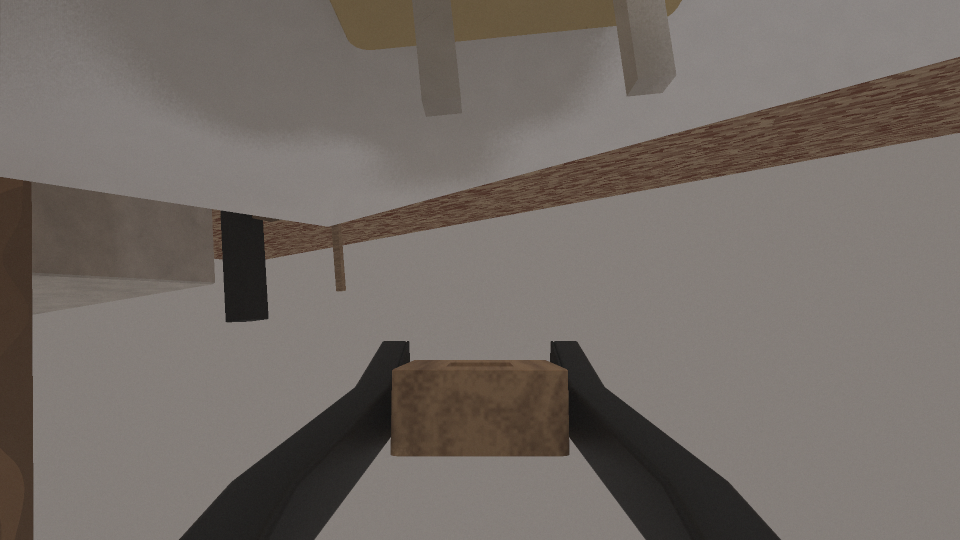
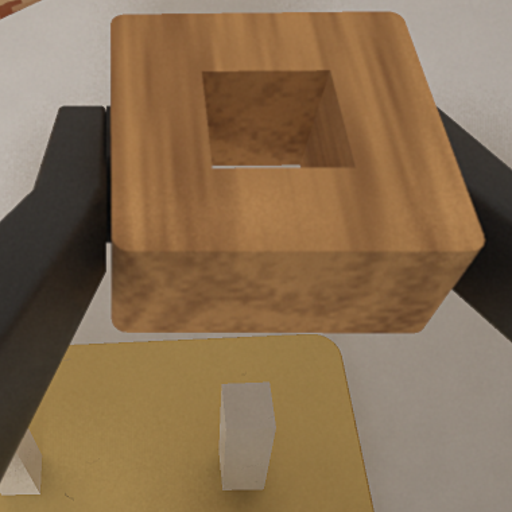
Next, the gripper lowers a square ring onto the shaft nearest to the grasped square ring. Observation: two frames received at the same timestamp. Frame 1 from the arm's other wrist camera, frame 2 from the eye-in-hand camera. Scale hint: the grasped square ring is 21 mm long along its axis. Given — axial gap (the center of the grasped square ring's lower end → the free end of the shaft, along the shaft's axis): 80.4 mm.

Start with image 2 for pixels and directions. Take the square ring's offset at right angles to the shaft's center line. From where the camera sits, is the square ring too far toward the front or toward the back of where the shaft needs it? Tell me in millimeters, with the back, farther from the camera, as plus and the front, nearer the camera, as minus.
-1.6 mm

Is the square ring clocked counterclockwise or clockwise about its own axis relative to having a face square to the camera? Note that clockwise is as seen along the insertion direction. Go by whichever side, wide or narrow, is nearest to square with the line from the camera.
counterclockwise

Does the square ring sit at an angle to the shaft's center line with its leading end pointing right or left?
left

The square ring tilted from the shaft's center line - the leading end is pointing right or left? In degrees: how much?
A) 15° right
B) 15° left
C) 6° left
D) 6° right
C
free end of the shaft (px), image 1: [442, 107]
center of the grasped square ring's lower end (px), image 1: [479, 364]
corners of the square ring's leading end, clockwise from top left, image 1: [390, 369], [413, 359], [546, 359], [569, 369]
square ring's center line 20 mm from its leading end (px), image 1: [479, 434]
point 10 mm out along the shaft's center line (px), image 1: [445, 137]
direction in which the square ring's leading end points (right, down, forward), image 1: [0.00, -0.99, 0.12]
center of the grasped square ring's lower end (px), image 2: [250, 209]
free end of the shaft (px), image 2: [248, 405]
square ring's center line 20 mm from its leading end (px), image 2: [273, 121]
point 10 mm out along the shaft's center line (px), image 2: [250, 388]
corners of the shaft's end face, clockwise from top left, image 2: [221, 383], [269, 382], [276, 427], [226, 429]
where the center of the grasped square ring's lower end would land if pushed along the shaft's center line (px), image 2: [234, 409]
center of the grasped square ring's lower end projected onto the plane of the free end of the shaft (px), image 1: [453, 104]
